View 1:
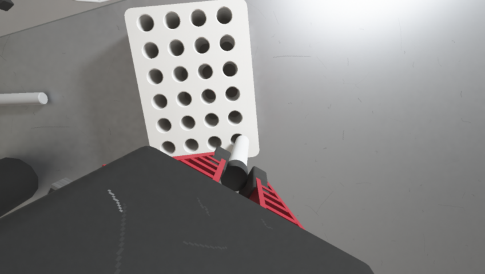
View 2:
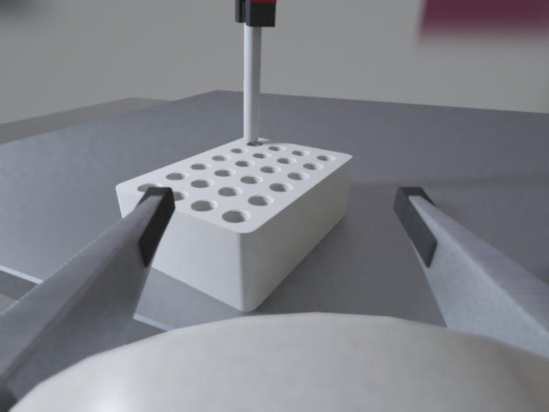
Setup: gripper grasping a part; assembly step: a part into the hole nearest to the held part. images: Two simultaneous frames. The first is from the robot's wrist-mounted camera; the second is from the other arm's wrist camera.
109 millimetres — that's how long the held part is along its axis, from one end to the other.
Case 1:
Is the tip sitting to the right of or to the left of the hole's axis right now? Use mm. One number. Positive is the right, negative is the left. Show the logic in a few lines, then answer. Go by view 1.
Tip at (242, 141), hole at (237, 140)
Gap along the axis ≈ 3.2 mm
Pushed straight in, it lands at (242, 140)
Its miss has a component of 4.7 px to the right
Scale that way ≈ 0.97 px/mm
Offset = 4.7 / 0.97 = 4.8 mm
Answer: 4.8
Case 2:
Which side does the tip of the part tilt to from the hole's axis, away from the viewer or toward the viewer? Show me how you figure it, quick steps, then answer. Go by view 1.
Tip at (242, 141)
50 mm back along its center line: (239, 153)
If it were straight, that would be at (245, 157)
The difference has a component of 4.3 px toward the viewer
At about 1.14 px/mm, that's 4.3 / 1.14 = 3.8 mm
Its tail end leans asin(3.8 / 50) = 4° that way, so its tip points away from the viewer
Answer: away
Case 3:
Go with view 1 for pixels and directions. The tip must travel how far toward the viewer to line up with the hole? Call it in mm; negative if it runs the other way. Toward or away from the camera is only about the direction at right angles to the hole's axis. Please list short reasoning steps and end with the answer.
View 1: tip at (242, 141), hole at (237, 140)
View 2: tip at (251, 139), hole at (255, 144)
Let g be the gap along the axis, d the offset away from view 1's camera, and s the offset to the right in view 1
s ≈ 4.9 mm
In view 1 it looks 1.9 mm out along the axis: 0.26 g + 0.97 d - 0.04 s = 1.9
In view 2 it looks 4.1 mm out along the axis: 0.96 g + 0.24 d + 0.15 s = 4.1
Solving: g = 3.2 mm, d = 1.3 mm
Answer: 1.3
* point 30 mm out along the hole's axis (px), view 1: (238, 148)
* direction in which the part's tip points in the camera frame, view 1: [0.05, -0.18, 0.98]
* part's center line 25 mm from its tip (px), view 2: (251, 113)
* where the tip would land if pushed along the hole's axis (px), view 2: (251, 142)
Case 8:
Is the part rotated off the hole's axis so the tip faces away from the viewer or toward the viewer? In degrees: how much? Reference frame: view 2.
6° away
